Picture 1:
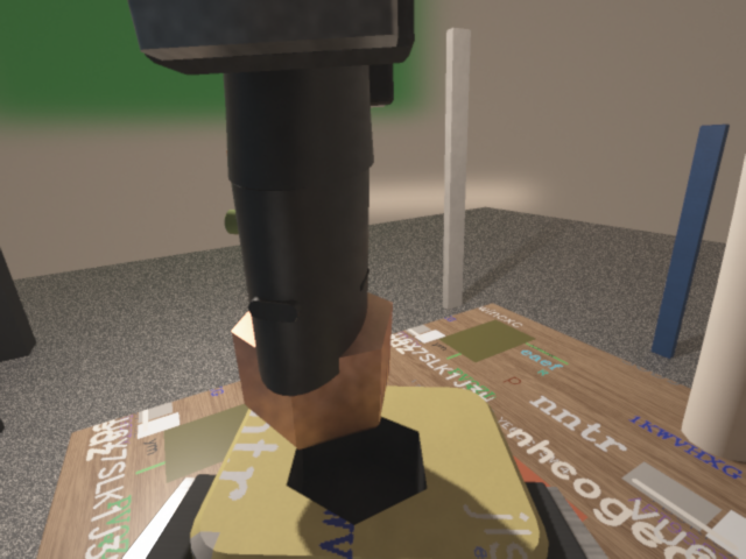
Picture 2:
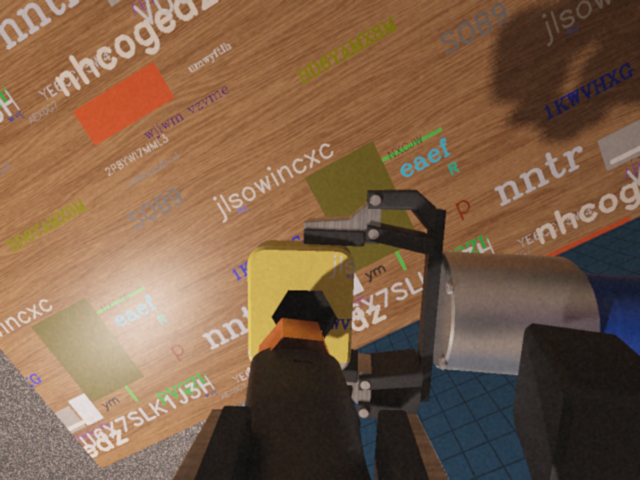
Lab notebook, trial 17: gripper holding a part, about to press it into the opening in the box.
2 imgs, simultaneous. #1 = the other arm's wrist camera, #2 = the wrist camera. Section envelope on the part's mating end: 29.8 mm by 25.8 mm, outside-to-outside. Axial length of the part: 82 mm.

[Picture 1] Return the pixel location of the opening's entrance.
x=358, y=456
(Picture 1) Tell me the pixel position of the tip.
x=321, y=391
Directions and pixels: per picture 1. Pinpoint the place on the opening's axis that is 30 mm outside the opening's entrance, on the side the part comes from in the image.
x=359, y=324
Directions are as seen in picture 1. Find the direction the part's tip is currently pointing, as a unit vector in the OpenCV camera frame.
[-0.02, 0.89, 0.45]
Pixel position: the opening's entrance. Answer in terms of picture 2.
x=304, y=317
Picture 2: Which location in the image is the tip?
x=294, y=347
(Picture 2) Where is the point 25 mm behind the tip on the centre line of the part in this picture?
x=298, y=382
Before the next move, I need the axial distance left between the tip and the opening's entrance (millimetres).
13.1
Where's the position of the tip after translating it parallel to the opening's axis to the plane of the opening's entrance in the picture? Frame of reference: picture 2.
x=296, y=333
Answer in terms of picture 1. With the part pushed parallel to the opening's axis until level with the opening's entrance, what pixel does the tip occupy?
x=323, y=443
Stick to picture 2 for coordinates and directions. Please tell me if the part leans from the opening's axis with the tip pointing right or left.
Left
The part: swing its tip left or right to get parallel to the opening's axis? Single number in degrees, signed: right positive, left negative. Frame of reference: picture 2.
8
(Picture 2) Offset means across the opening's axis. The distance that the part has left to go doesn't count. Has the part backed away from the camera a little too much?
Yes
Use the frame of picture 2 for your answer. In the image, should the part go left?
No
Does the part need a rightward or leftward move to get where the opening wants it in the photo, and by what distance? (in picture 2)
Rightward, 2.5 mm
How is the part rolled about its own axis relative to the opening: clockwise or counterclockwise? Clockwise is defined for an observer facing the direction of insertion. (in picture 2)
Clockwise
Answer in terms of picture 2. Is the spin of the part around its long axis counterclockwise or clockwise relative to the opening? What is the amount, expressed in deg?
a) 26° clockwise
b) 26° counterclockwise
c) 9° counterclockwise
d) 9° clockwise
d
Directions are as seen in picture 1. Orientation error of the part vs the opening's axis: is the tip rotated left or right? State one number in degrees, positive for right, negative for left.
1
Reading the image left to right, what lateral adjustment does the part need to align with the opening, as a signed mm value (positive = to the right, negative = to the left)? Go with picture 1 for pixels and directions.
+7.3 mm
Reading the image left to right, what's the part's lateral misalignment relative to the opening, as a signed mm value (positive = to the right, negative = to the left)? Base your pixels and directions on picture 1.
-7.3 mm
